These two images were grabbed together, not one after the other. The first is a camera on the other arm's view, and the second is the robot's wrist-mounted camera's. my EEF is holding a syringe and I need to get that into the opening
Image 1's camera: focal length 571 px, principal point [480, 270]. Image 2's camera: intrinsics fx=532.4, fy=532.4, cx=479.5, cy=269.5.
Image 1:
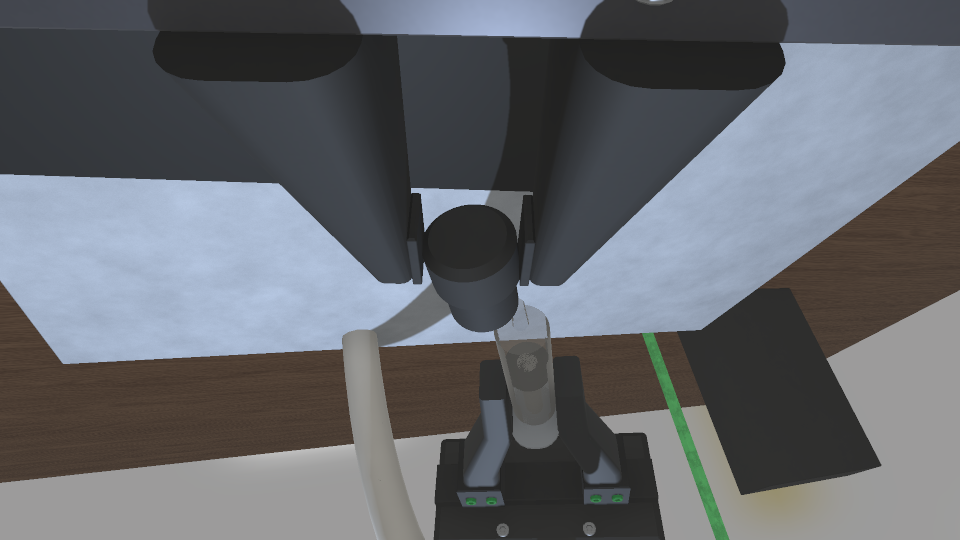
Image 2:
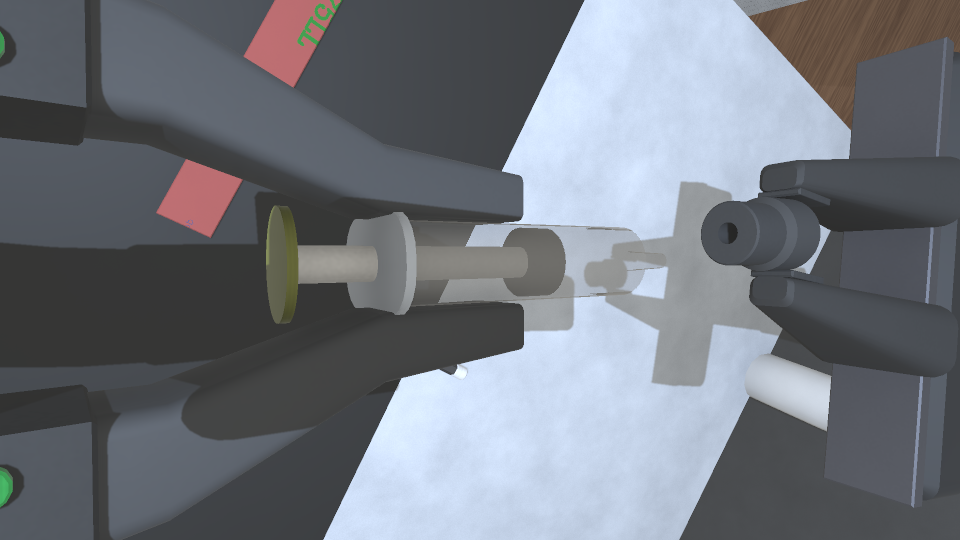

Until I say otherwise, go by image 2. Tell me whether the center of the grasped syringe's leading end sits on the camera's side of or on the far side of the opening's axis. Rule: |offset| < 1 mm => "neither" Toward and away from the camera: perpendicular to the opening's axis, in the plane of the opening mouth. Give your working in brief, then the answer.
Image 2: tip at [660, 260], opening at [727, 233]
Image 1: tip at [517, 304], opening at [484, 302]
Let g be the gap along the axis, d the offset away from image 2's camera, and s the offset downward in image 2
s ≈ 6.5 mm
In image 2 it looks 13.6 mm out along the axis: 0.57 g + 0.82 d - 0.03 s = 13.6
In image 1 it looks 2.5 mm out along the axis: 0.52 g - 0.84 d + 0.16 s = 2.5
Solving: g = 14.1 mm, d = 7.0 mm
Final answer: far side
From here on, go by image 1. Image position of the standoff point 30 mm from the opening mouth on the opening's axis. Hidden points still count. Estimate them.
[499, 360]
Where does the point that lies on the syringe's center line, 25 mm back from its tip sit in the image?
[525, 349]
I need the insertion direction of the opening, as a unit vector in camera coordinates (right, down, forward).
[-0.14, -0.55, -0.82]
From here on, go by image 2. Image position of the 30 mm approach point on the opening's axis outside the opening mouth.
[635, 230]
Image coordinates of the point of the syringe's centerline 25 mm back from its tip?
[576, 261]
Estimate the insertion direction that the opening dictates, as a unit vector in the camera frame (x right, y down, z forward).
[0.86, -0.02, 0.51]
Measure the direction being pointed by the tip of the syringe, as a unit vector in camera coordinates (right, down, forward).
[0.86, -0.02, 0.51]
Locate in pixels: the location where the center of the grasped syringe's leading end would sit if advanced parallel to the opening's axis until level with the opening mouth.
[700, 260]
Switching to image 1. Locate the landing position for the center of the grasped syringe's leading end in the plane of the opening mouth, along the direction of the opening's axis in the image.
[512, 272]
